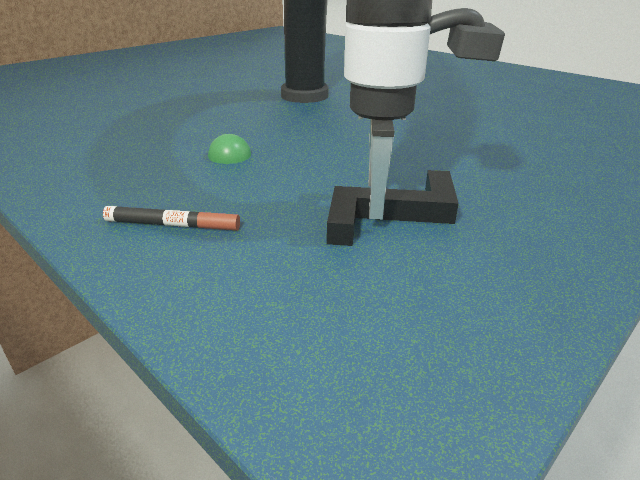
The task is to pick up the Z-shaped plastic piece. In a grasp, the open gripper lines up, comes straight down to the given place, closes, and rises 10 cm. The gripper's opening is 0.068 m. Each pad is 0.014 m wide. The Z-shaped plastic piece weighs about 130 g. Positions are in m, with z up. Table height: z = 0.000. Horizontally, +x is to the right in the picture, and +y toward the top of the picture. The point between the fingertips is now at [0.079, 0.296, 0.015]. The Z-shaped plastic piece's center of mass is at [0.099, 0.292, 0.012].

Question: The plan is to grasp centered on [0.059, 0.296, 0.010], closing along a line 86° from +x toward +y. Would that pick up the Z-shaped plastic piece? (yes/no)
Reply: no
